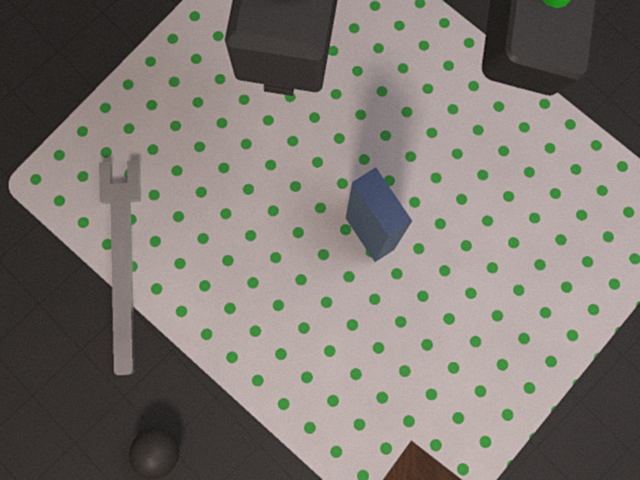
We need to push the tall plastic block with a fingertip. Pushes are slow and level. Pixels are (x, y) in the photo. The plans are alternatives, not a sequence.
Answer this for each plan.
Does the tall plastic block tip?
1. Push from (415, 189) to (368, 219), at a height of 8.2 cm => Yes.
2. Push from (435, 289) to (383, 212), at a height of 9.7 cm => Yes.
